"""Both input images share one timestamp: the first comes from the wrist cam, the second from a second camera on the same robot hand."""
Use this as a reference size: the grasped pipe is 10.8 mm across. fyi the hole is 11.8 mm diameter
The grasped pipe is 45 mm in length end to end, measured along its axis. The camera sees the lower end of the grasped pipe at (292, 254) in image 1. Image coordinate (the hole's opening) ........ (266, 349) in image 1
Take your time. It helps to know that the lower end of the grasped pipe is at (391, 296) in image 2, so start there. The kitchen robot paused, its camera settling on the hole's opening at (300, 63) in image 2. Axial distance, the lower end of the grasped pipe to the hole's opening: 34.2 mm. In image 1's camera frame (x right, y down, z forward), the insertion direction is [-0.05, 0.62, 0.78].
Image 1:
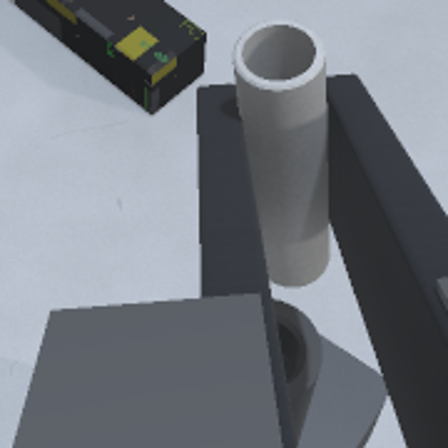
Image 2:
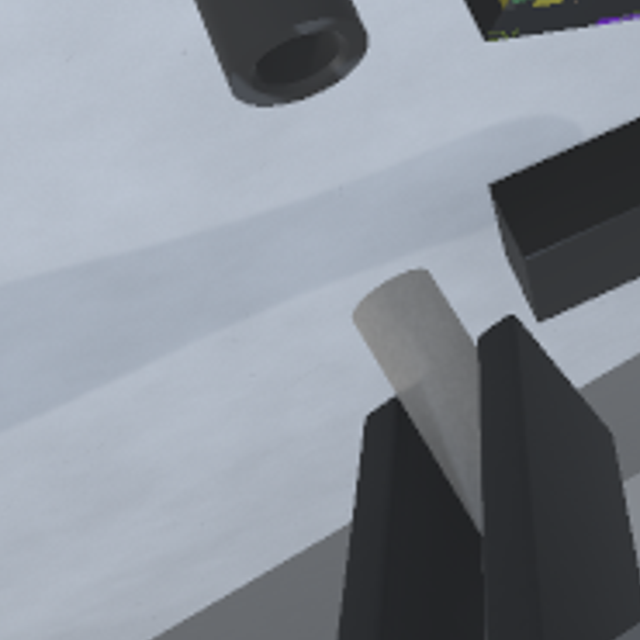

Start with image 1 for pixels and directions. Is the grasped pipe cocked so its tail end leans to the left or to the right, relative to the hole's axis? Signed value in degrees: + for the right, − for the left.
-8.0

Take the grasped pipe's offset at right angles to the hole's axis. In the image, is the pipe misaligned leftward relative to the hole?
No

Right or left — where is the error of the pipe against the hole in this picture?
Right
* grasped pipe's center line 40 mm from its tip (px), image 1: (280, 81)
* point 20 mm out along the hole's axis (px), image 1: (277, 295)
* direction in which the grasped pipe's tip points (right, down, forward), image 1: [0.08, 0.65, 0.76]
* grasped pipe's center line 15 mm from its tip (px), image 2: (456, 401)
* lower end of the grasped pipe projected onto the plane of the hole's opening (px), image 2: (292, 66)
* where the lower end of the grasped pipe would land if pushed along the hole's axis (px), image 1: (272, 352)

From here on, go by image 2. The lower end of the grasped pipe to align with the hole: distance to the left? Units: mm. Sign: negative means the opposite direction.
-1.1

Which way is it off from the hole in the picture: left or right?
Left
